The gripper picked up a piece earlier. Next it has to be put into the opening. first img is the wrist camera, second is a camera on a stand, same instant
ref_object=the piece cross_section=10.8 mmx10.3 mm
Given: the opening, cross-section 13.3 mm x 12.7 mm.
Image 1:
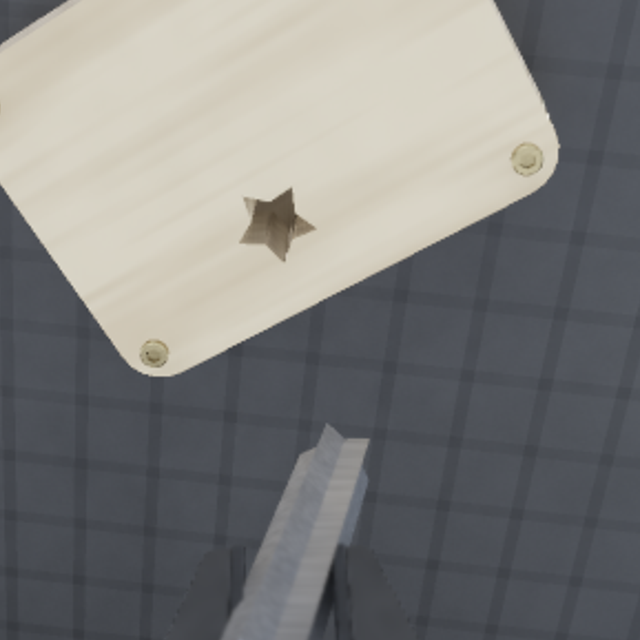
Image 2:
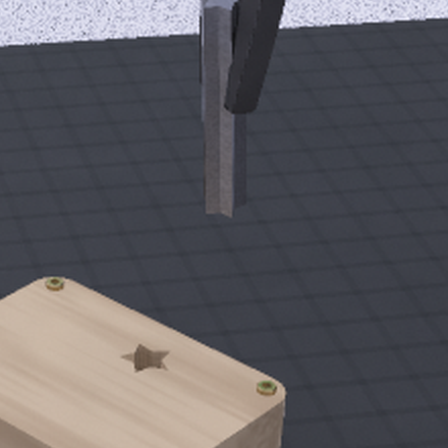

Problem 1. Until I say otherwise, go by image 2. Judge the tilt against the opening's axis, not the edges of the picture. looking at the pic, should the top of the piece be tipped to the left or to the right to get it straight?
right
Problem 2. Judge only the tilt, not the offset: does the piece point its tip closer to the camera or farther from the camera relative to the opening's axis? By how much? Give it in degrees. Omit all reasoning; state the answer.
farther, 9°
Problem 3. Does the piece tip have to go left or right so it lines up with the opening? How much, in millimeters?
left, 17 mm
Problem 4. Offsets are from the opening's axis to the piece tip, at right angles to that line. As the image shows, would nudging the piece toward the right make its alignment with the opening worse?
Yes
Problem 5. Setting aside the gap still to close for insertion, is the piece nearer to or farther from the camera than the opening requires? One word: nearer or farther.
farther
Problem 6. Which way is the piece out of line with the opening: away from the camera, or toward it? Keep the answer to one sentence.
It is out of line away from the camera.
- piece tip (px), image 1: (338, 457)
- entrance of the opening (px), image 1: (274, 224)
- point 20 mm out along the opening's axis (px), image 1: (264, 271)
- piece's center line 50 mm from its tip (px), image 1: (275, 633)
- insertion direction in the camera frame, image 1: [0.09, -0.50, 0.86]
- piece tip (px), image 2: (223, 205)
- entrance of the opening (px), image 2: (146, 358)
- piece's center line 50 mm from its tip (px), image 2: (222, 37)
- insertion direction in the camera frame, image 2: [-0.02, 0.88, 0.47]
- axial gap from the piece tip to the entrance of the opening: 35 mm
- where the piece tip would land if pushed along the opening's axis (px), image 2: (214, 322)
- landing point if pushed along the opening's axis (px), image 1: (344, 353)
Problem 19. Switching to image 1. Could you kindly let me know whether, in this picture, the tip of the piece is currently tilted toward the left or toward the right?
The tip is tilted toward the right.
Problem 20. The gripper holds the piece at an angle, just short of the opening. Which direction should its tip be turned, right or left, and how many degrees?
Left, 7 degrees
